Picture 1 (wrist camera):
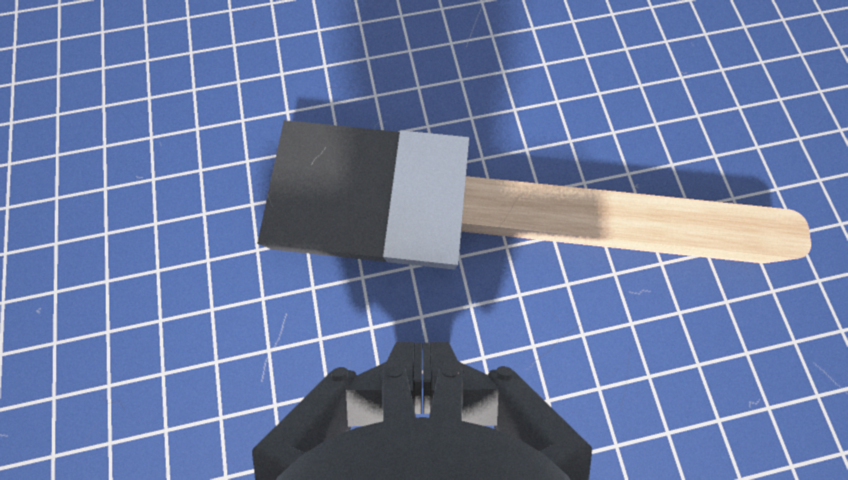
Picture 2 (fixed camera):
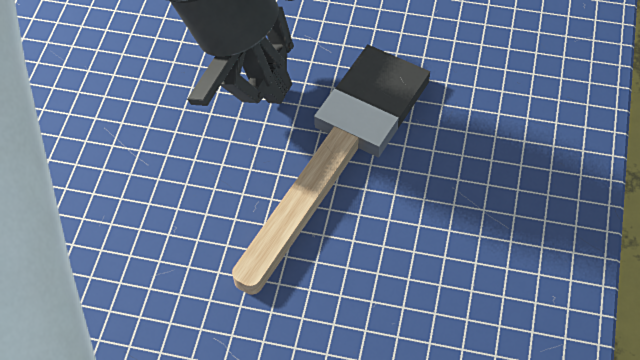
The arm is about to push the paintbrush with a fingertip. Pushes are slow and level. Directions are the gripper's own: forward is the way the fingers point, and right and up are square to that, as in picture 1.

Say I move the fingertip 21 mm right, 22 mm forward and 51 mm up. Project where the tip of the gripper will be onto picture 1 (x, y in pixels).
(475, 203)

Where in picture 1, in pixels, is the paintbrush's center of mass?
(473, 205)

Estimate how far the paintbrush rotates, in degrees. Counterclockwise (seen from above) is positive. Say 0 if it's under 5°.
0
